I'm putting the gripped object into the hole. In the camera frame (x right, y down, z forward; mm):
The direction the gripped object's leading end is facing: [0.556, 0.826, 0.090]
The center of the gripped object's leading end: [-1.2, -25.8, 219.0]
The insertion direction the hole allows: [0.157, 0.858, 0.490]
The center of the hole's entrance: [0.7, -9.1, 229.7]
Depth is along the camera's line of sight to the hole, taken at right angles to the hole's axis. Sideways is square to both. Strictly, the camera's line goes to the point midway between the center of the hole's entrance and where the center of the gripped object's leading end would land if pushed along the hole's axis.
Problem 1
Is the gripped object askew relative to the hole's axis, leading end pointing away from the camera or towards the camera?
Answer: Towards
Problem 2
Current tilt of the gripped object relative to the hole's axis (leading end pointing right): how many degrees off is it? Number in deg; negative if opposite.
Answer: 24
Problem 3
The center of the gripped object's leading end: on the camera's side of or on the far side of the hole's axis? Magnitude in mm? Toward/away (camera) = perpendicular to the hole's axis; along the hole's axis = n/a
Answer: 1.2 mm to the camera's side
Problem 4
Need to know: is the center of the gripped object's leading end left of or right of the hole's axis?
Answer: Right
